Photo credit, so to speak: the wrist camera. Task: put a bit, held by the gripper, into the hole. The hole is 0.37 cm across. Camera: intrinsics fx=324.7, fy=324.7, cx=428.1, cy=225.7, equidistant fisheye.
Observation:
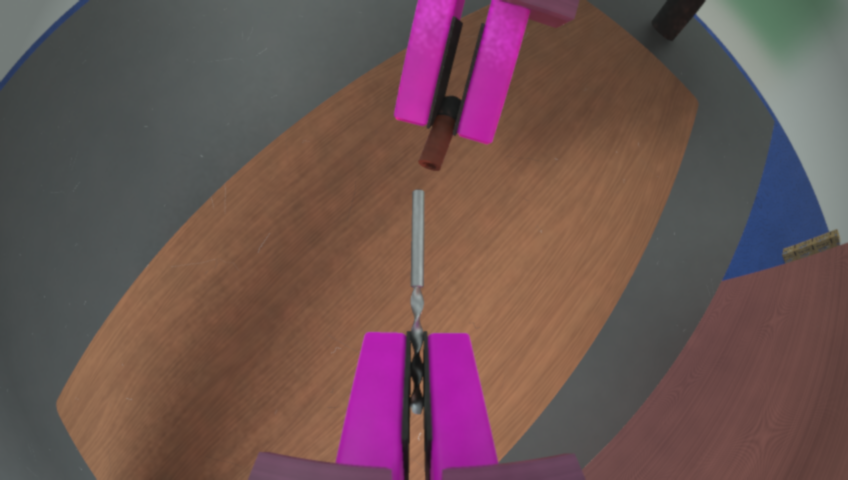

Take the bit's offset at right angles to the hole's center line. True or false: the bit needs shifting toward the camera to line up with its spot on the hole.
False

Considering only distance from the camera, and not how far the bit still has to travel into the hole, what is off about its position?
It is too close to the camera

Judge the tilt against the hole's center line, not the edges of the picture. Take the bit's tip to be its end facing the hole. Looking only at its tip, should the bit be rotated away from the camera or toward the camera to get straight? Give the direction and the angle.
Toward the camera, 10°

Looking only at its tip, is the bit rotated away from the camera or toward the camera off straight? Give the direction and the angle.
Away from the camera, 10°

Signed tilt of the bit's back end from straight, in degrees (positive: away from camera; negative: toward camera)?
-10°

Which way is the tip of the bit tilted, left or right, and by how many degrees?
Left, 18 degrees
